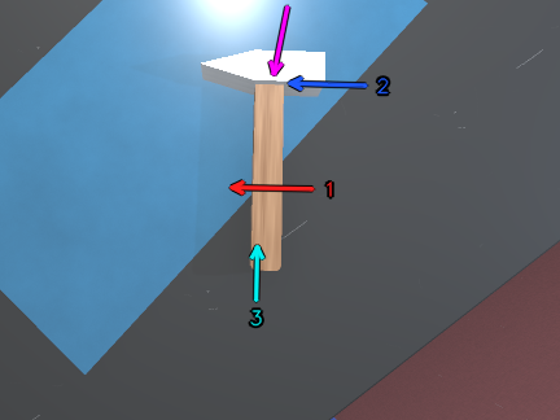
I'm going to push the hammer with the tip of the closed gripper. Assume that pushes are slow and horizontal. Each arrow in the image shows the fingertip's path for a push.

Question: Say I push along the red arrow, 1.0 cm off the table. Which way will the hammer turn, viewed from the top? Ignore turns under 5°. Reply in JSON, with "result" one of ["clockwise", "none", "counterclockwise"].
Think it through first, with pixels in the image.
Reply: The push goes from (312, 189) to (232, 187).
In the image, it goes mostly left.
The center of mass is at (272, 82).
The push's line passes below the center of mass.
Pushing left, below the center of mass, turns it clockwise.
Answer: {"result": "clockwise"}
